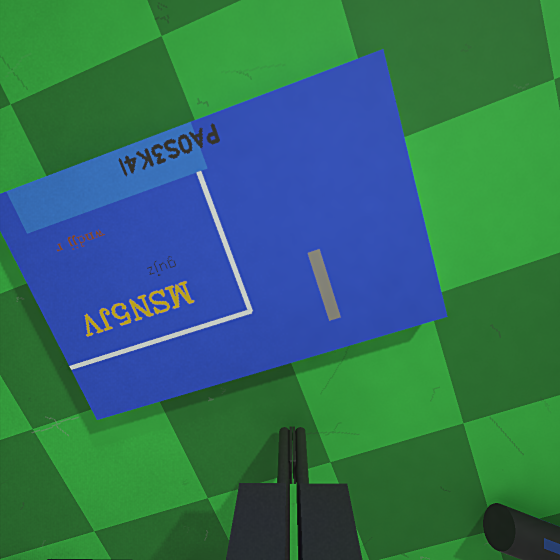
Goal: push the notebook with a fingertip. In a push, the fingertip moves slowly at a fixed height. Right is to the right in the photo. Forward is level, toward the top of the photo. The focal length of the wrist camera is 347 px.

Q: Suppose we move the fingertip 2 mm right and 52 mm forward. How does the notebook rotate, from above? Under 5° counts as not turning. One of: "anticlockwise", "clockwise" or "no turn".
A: anticlockwise

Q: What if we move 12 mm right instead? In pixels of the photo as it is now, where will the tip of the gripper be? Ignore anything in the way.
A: (322, 437)
